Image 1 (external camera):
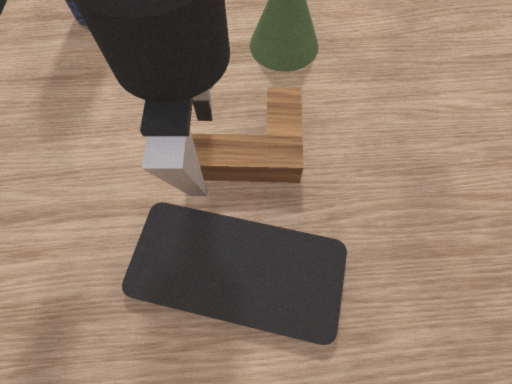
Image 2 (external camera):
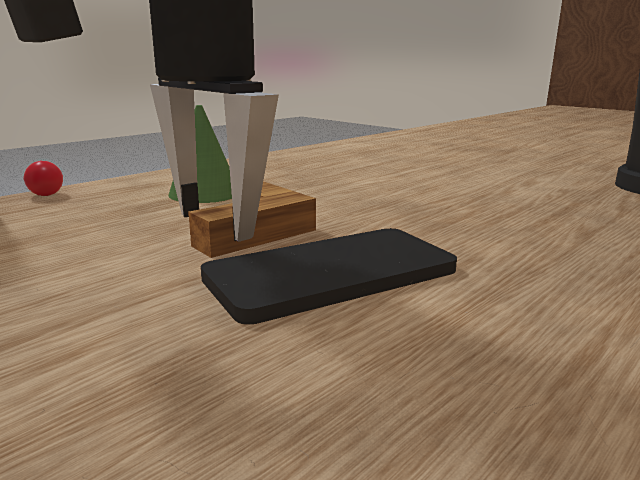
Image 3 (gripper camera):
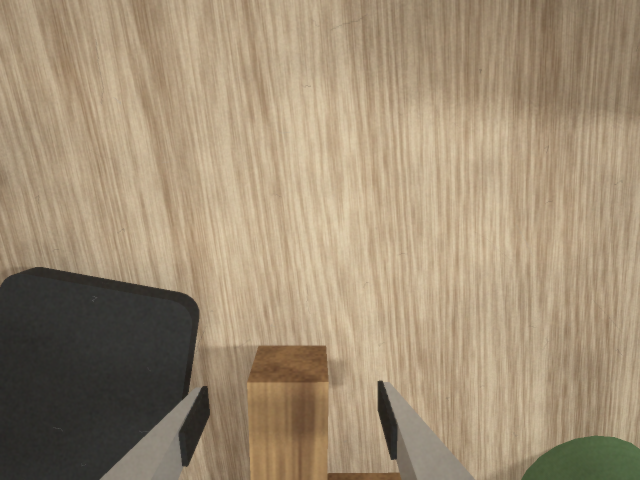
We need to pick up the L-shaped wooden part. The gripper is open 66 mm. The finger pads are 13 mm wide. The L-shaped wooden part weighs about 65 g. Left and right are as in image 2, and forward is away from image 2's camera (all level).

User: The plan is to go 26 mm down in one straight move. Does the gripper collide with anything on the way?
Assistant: Yes.
